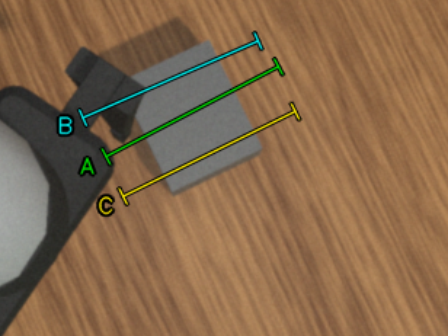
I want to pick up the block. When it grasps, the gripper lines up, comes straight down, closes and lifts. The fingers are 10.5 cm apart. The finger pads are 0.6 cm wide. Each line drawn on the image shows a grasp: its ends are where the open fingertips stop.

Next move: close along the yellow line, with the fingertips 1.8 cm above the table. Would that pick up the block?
Yes.
